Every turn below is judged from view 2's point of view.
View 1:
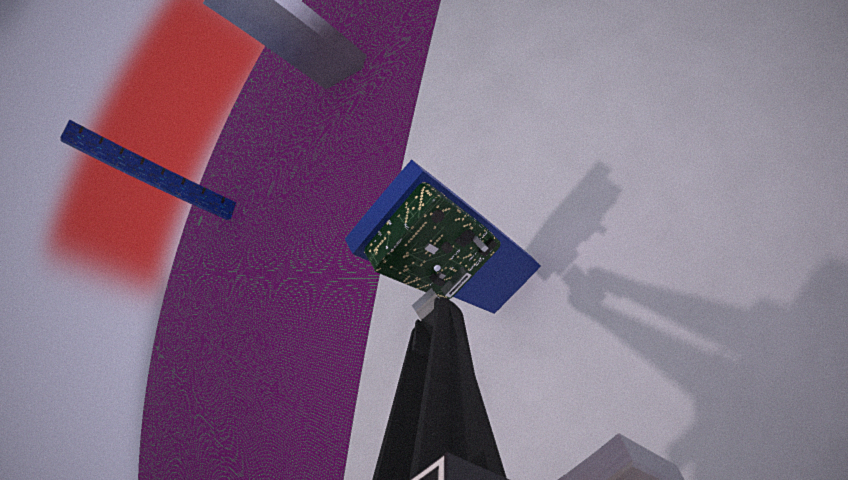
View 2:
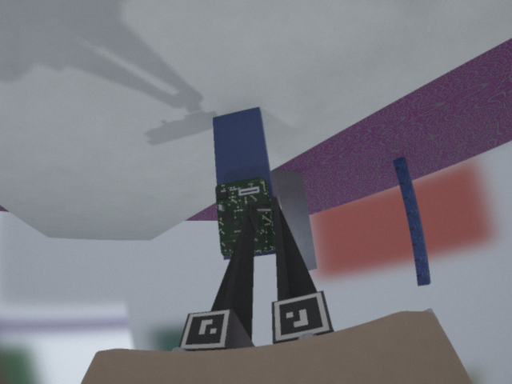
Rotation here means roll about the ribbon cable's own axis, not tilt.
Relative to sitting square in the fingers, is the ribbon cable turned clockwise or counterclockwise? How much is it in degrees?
clockwise, 14 deg

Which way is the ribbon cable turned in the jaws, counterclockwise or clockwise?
clockwise
